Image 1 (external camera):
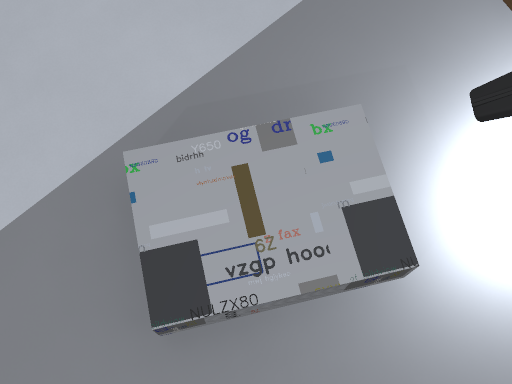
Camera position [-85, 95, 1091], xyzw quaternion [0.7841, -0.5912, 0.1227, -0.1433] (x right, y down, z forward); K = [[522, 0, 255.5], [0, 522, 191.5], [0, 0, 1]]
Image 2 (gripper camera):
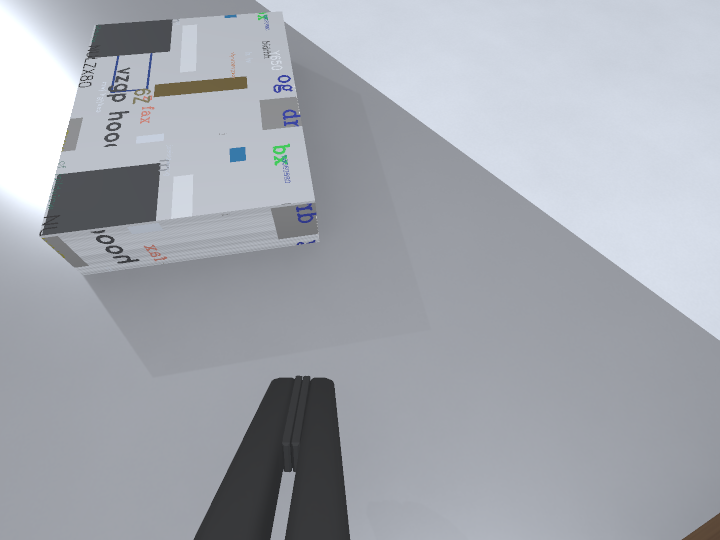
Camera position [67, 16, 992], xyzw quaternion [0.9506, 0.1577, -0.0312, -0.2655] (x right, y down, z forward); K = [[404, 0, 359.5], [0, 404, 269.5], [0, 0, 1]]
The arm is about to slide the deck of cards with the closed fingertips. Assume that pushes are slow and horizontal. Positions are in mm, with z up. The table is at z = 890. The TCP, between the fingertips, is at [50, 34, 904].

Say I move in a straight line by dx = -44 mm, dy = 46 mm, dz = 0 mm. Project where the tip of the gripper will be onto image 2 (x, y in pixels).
[223, 186]

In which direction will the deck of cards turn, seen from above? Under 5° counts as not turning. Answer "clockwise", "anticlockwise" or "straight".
straight

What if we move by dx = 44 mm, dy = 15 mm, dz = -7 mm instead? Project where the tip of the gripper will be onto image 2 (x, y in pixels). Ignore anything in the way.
[506, 395]
